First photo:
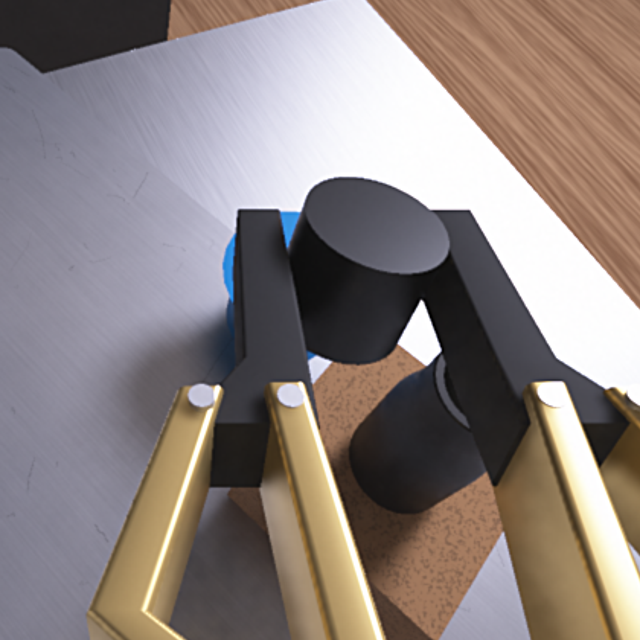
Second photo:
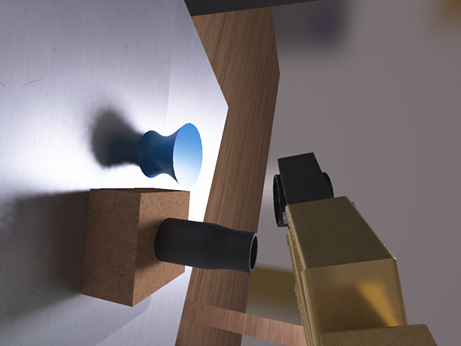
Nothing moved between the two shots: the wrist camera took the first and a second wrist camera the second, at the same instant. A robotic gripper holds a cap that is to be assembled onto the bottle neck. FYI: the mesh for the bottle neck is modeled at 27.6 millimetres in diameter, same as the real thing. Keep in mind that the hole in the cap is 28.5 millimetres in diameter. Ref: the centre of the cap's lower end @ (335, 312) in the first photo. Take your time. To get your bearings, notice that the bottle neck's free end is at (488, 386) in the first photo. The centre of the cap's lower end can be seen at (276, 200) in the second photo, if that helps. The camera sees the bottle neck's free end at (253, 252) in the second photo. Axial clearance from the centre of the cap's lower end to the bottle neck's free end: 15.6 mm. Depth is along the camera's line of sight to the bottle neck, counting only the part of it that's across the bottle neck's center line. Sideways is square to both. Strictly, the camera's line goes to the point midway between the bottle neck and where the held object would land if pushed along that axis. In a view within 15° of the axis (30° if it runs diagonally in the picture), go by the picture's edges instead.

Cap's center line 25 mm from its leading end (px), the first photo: (369, 236)
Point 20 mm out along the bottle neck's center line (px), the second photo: (283, 257)
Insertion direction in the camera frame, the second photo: [-0.95, -0.06, 0.30]
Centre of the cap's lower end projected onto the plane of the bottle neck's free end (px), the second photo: (250, 198)
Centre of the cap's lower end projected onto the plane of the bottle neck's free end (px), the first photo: (319, 339)
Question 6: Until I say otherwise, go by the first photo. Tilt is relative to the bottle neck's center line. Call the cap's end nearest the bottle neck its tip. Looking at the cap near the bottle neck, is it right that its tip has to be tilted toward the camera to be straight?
No
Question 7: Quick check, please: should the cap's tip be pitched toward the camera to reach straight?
No
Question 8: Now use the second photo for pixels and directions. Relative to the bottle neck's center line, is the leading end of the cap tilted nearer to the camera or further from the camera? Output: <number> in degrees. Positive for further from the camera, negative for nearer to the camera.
-14
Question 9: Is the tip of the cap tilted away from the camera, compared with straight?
No
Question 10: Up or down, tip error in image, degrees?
Down 9°
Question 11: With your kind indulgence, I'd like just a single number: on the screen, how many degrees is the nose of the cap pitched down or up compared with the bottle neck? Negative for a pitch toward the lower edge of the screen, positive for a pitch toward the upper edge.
-9°
